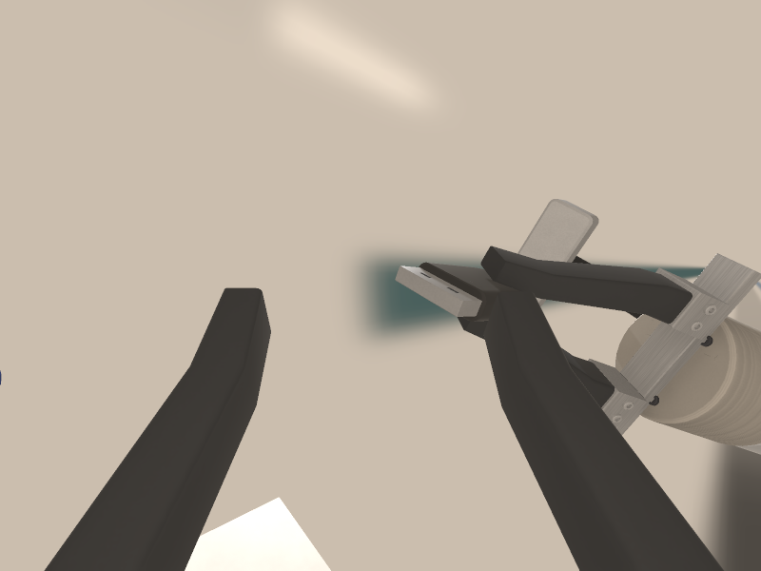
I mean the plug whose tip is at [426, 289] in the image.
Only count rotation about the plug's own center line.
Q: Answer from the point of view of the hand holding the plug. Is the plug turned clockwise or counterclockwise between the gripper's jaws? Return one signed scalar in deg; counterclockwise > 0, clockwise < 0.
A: -9.6
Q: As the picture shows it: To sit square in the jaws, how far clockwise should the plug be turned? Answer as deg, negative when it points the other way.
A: 9.6
